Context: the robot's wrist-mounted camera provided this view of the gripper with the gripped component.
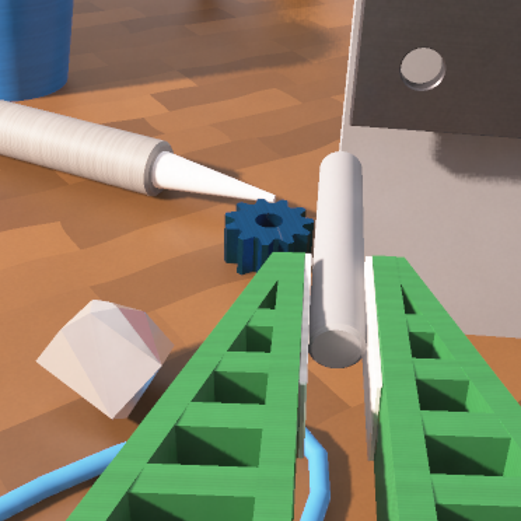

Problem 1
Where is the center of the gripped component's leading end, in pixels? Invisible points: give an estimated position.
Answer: [341, 168]
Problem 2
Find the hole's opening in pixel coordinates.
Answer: [422, 69]
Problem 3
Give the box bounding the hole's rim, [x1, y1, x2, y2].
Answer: [400, 48, 444, 89]
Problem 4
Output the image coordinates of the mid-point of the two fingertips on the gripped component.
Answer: [336, 289]
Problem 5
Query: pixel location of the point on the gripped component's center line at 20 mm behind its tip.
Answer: [339, 231]
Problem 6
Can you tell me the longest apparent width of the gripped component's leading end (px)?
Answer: 36
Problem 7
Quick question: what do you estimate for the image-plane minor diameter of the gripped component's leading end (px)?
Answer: 31
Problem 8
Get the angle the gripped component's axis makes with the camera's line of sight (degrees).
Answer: 29
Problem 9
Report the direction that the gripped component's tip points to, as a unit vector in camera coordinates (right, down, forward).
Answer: [0.04, -0.51, 0.86]
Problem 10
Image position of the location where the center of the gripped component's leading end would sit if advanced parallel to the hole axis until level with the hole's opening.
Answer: [339, 121]
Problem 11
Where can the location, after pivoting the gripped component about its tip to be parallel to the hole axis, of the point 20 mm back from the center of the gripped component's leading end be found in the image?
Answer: [342, 229]
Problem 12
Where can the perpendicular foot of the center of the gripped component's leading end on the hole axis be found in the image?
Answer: [434, 111]
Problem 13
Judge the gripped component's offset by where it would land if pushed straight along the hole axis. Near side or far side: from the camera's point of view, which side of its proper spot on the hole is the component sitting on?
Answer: Far side
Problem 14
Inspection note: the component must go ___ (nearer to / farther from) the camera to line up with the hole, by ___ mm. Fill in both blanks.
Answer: Nearer to, 8.1 mm
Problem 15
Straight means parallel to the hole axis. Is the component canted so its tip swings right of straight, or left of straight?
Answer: Right
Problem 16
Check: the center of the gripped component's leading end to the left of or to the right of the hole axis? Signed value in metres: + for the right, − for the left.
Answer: -0.0171
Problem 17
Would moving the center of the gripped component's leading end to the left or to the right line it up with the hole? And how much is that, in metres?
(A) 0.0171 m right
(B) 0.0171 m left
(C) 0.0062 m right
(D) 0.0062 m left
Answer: A
